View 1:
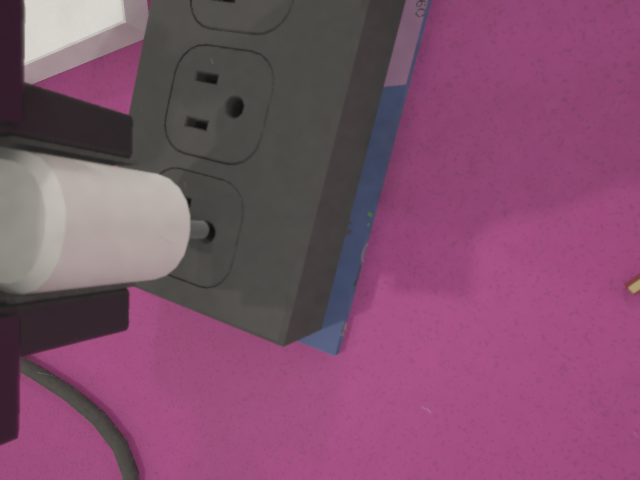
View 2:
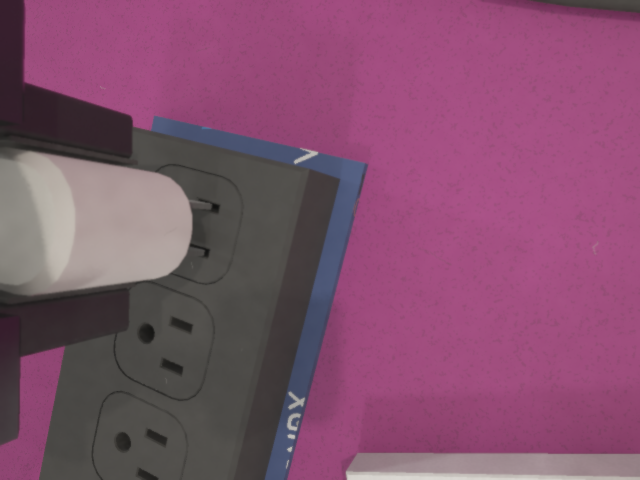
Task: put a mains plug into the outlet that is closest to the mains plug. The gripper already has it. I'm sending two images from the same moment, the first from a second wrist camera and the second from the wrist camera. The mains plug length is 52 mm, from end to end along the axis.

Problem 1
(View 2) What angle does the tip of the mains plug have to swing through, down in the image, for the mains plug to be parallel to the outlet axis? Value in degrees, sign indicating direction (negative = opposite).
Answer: 0
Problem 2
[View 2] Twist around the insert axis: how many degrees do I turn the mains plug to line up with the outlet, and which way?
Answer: 4°, clockwise
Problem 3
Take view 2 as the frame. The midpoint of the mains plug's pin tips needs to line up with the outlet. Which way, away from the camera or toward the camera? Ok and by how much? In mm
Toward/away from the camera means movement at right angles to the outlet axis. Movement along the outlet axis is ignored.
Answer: Toward, 0.1 mm
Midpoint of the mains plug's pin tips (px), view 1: (185, 225)
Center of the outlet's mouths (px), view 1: (189, 226)
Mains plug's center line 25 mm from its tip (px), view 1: (114, 223)
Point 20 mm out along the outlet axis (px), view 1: (136, 225)
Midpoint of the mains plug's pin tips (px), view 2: (183, 224)
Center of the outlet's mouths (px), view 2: (187, 223)
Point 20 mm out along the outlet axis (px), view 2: (137, 222)
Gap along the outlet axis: 1.7 mm
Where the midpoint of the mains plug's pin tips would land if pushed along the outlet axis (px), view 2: (187, 224)
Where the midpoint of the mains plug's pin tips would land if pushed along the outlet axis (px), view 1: (189, 225)
